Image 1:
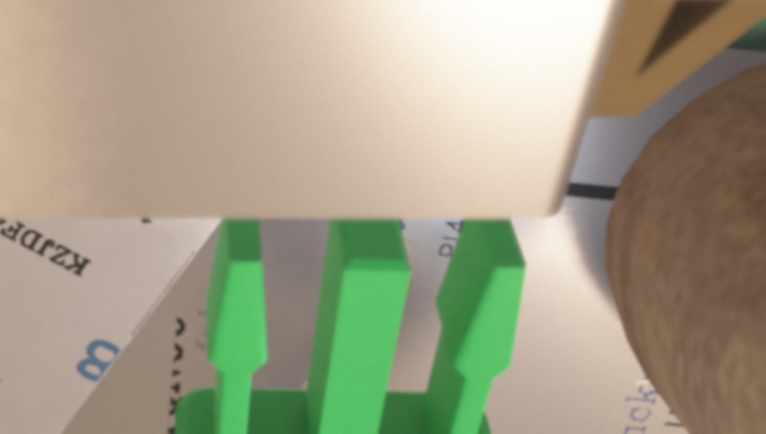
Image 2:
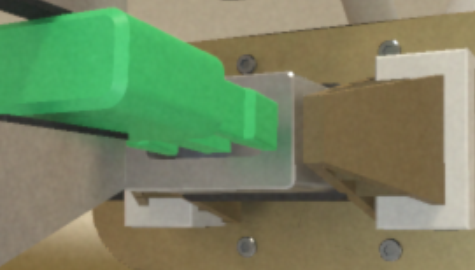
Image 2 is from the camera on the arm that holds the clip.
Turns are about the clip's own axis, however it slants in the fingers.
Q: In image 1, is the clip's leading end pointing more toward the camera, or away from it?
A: toward

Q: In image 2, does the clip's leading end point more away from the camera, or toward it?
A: away
